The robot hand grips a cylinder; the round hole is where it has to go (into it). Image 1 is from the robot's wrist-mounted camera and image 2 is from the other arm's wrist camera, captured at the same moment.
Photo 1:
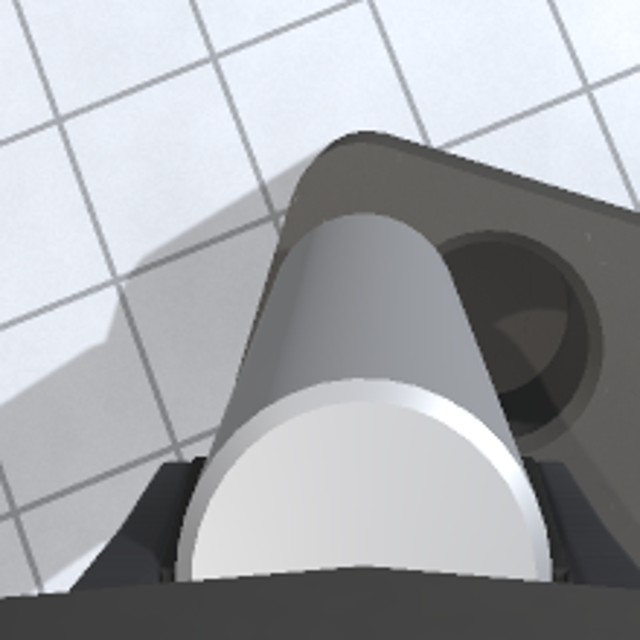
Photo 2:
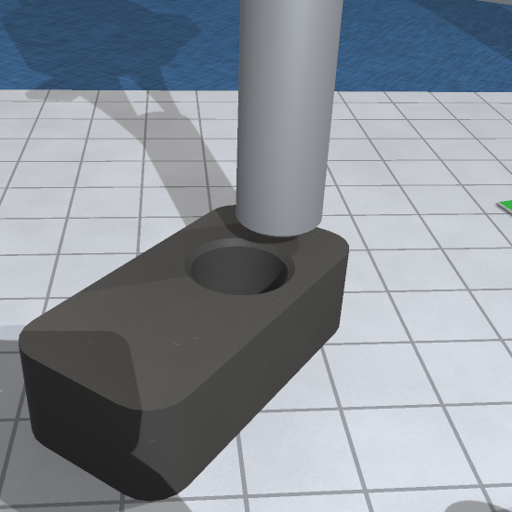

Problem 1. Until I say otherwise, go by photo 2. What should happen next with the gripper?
Shift the cylinder 11 mm left and 18 mm toward the camera. Then push it straight in.

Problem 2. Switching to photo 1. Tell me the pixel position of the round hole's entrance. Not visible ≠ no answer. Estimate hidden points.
[493, 343]

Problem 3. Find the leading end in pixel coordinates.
[363, 307]

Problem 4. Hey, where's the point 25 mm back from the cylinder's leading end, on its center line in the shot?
[363, 348]

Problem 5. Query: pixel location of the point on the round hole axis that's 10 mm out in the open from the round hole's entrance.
[498, 359]

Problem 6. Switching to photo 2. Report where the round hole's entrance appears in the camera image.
[239, 264]

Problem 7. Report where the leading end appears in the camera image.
[278, 217]

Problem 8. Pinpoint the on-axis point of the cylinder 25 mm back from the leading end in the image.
[282, 145]

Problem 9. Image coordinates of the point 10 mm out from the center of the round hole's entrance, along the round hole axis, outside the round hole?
[240, 236]

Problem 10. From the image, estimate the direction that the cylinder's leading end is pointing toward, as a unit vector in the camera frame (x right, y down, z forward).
[-0.02, 0.84, 0.55]

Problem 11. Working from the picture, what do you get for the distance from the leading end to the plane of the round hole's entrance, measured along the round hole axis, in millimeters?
8

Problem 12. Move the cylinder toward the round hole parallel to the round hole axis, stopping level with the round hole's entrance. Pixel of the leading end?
[277, 239]

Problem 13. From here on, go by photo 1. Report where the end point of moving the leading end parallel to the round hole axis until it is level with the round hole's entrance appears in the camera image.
[365, 296]
